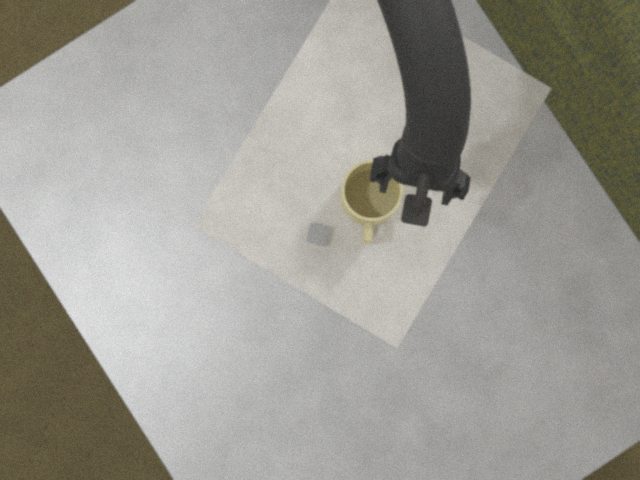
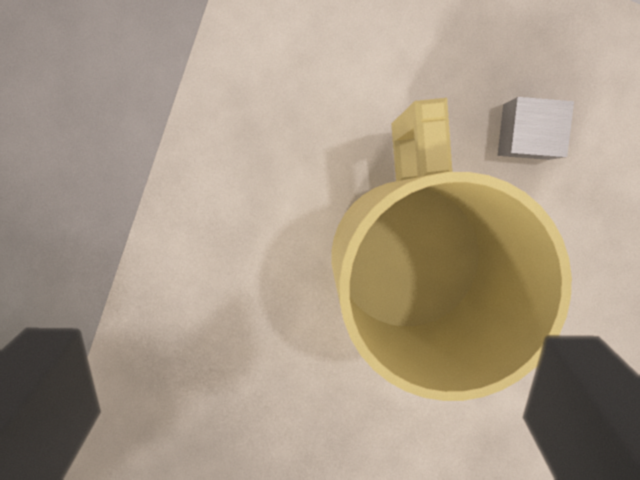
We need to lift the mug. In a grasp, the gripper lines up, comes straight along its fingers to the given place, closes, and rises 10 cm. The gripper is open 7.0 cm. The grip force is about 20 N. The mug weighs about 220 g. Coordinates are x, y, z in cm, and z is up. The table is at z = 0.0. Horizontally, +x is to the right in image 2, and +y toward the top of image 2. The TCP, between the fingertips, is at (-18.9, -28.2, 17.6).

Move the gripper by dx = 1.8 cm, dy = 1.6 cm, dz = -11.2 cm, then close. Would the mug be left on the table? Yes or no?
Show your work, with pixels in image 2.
Open fingertips: (273, 224) and (448, 227)
Their height above the table: 6.4 cm
Way in: clear.
The fingers overlap it by 2.8 cm from their tips.
Width at the pads: 1.6 cm
Once gripped, the pads press on it about 5° from head-on.
Weight: about 220 g
Center of mass: (421, 254)
The pads can hold that.
Answer: No
